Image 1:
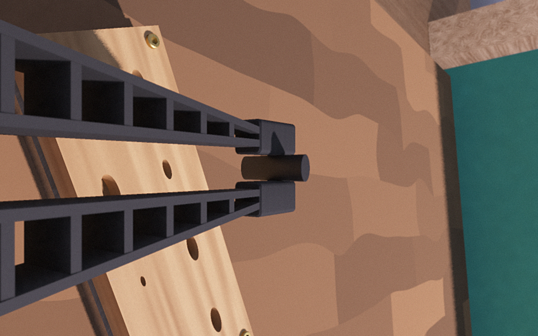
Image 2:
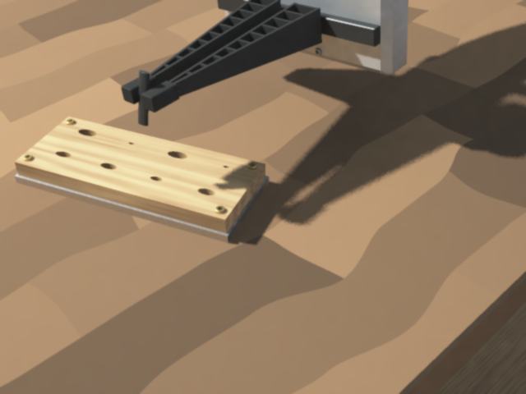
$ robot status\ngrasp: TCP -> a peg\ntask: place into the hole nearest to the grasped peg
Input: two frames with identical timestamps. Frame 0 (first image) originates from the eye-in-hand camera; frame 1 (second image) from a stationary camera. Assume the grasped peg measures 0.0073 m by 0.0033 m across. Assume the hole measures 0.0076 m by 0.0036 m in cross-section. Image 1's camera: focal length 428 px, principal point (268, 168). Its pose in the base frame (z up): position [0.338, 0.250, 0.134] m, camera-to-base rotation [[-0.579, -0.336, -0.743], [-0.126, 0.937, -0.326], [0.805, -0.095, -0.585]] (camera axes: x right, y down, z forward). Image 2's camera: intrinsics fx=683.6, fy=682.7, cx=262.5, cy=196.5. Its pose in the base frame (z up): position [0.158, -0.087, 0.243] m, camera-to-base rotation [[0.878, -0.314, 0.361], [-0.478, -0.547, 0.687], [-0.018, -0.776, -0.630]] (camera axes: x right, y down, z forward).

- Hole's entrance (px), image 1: (167, 169)
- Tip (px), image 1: (244, 167)
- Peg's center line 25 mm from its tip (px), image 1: (298, 167)
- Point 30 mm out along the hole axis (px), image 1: (230, 160)
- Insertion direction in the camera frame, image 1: [-0.81, 0.10, 0.59]
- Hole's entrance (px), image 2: (156, 178)
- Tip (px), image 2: (143, 124)
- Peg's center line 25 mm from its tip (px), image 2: (144, 77)
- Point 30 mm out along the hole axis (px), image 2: (149, 133)
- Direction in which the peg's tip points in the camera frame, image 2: [-0.09, 0.91, 0.40]
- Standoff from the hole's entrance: 3.49 cm
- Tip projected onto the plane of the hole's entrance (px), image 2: (151, 177)
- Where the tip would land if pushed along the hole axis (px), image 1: (170, 177)
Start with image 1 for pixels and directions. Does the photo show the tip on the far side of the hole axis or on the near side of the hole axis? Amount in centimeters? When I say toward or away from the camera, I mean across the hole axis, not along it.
Far side, 0.09 cm
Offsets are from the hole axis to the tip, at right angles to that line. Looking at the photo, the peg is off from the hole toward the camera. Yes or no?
No
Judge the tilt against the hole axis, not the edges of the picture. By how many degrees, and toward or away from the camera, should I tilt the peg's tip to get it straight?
16 degrees, toward the camera.
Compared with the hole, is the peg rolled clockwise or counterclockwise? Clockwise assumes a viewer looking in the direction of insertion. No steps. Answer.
Clockwise
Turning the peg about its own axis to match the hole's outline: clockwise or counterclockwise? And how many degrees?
Counterclockwise, 19°
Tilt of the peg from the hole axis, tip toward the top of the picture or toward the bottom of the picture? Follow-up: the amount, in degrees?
Up, 4°
